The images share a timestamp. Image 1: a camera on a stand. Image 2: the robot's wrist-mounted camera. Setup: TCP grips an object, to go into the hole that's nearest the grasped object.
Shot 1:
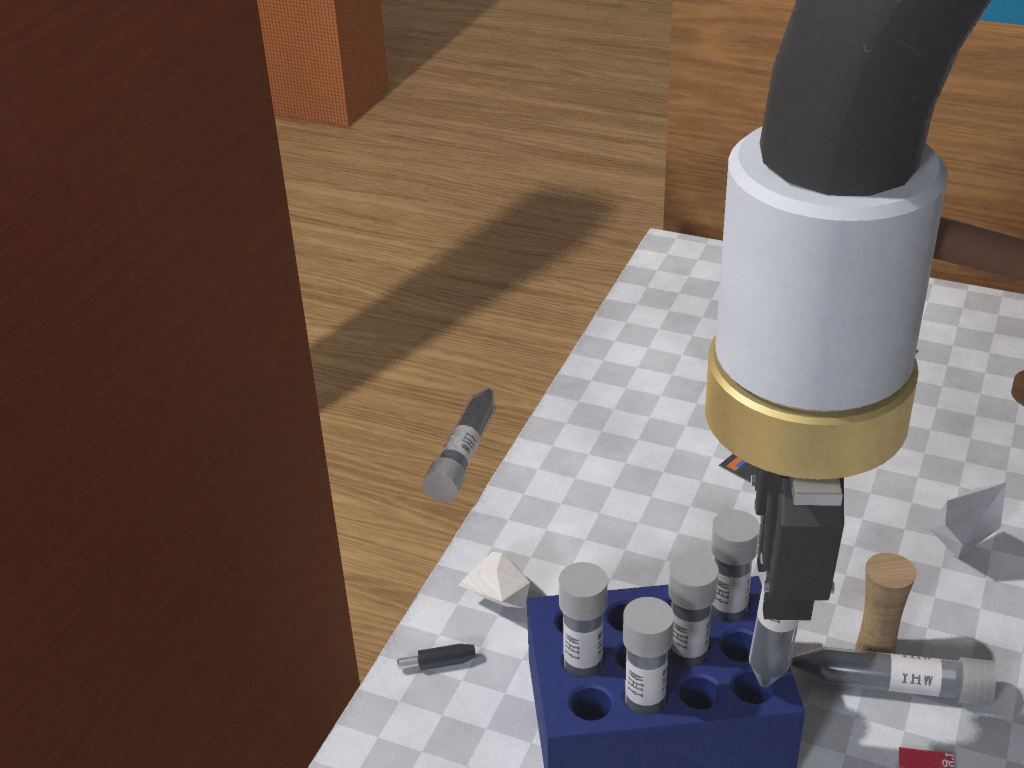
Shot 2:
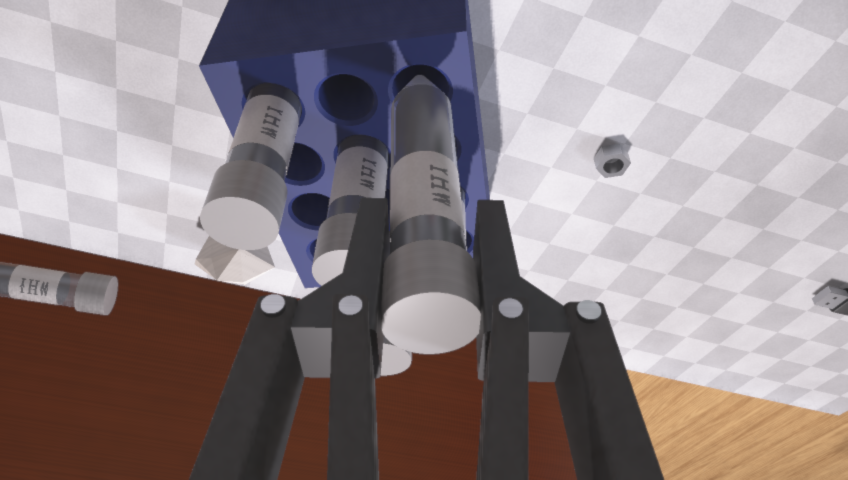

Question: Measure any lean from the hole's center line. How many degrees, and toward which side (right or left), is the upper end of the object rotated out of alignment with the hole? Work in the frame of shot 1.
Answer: 3° to the right

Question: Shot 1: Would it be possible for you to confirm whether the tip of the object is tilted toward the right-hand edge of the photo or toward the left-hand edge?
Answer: It is tilted toward the left-hand edge.

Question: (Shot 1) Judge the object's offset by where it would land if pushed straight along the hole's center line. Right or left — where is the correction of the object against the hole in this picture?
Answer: Left

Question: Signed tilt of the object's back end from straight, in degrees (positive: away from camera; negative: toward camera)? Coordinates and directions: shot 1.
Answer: -3°

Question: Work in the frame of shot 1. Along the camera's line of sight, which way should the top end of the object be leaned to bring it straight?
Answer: Away from the camera

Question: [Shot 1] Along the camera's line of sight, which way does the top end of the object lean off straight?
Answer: Toward the camera
